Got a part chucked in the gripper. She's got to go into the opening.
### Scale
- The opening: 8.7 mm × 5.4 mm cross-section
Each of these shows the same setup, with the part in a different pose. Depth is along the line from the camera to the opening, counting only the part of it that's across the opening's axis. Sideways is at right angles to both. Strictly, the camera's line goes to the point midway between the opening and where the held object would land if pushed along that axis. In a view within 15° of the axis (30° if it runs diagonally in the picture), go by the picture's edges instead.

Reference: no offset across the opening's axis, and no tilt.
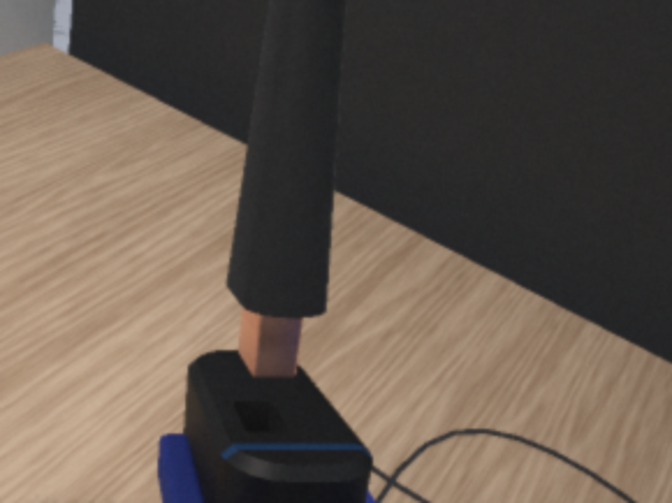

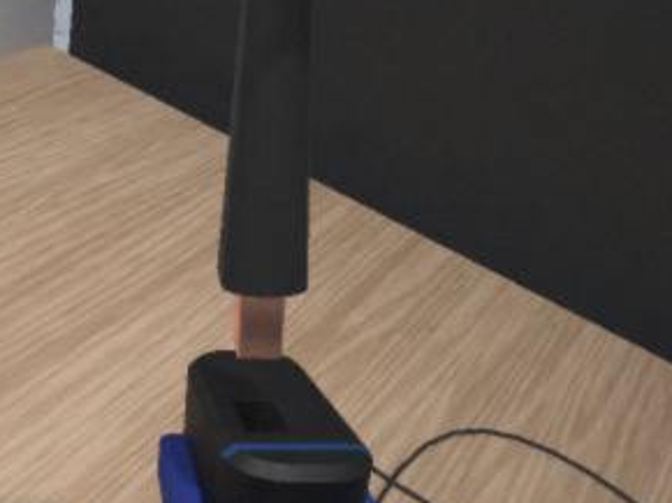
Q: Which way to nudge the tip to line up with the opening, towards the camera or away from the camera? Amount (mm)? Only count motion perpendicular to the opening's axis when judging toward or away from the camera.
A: away, 0.8 mm
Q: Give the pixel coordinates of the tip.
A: (255, 345)
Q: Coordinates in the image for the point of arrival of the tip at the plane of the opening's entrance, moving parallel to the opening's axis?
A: (247, 417)

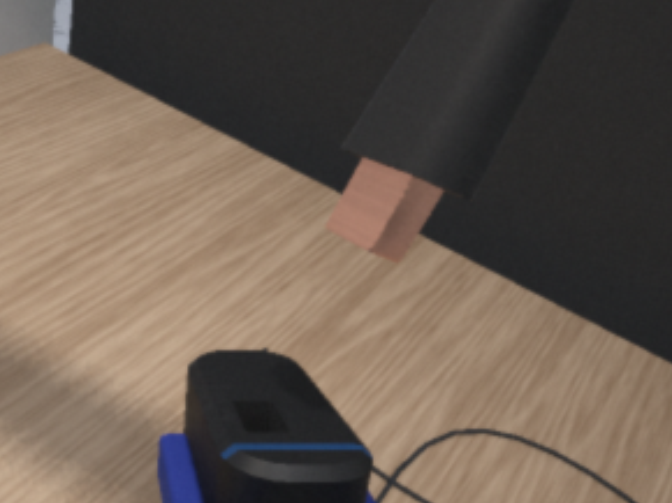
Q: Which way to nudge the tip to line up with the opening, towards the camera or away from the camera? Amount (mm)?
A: towards, 3.4 mm
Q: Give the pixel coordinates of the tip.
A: (360, 245)
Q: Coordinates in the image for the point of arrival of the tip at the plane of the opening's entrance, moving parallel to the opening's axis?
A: (333, 415)

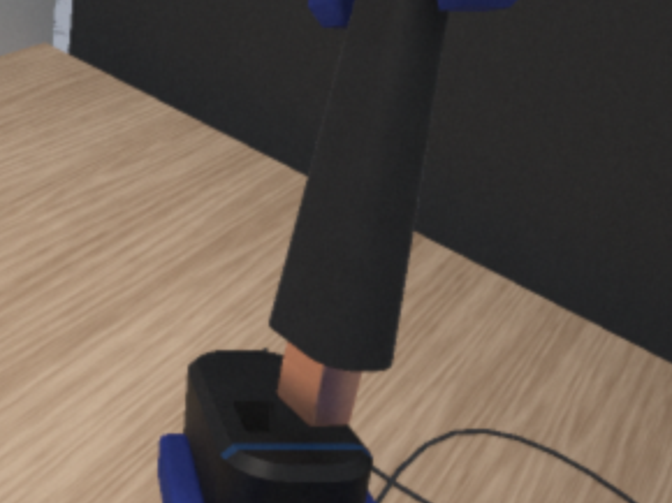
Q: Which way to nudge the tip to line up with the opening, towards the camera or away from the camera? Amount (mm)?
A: away, 2.5 mm
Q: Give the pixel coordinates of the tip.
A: (311, 409)
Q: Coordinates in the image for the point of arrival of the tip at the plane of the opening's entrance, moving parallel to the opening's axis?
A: (308, 432)

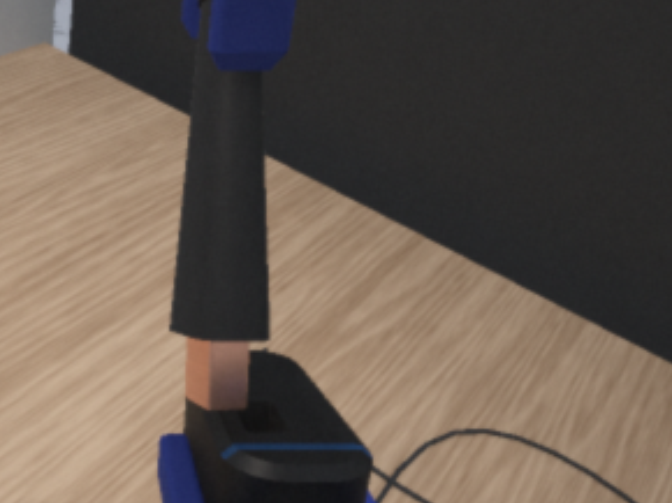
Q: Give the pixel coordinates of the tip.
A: (214, 402)
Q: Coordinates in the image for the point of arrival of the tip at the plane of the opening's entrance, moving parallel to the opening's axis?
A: (213, 414)

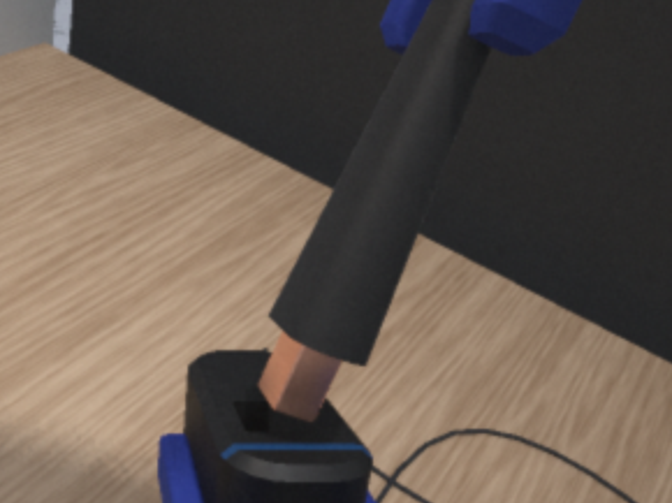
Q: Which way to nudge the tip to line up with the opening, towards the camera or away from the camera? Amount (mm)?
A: away, 2.1 mm
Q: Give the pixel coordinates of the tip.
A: (284, 403)
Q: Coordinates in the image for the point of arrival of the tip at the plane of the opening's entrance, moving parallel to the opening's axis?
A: (281, 426)

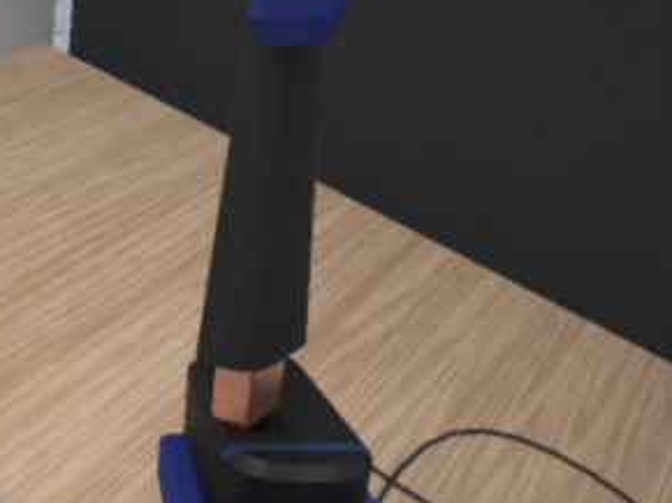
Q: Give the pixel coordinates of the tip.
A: (245, 410)
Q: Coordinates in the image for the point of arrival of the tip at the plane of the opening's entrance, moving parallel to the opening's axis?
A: (245, 415)
